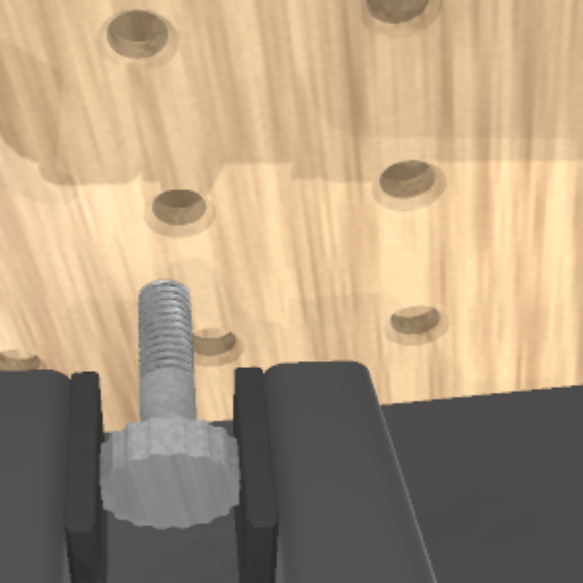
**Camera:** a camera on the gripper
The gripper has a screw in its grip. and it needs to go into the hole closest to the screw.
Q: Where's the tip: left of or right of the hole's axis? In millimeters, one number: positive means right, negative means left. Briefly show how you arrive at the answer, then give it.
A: Tip at (164, 294), hole at (179, 214)
Gap along the axis ≈ 7.7 mm
Pushed straight in, it lands at (163, 232)
Its miss has a component of 16.0 px left
Scale that way ≈ 10.32 px/mm
Offset = 16.0 / 10.32 = 1.6 mm
Answer: -1.6

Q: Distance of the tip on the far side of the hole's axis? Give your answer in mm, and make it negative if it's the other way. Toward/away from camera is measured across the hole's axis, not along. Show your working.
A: Tip at (164, 294), hole at (179, 214)
Gap along the axis ≈ 7.7 mm
Pushed straight in, it lands at (163, 232)
Its miss has a component of 17.9 px away from the camera
Scale that way ≈ 6.88 px/mm
Offset = 17.9 / 6.88 = 2.6 mm
Answer: +2.6
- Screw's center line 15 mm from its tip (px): (168, 435)
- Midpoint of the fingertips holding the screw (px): (168, 427)
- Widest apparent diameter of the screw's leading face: 52 px
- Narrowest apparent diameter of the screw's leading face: 32 px
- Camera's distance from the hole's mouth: 11.8 cm
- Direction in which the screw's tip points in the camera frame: [-0.01, -0.69, 0.72]
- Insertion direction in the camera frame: [0.00, -0.69, 0.72]
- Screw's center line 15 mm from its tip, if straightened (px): (165, 435)
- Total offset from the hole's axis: 3.0 mm
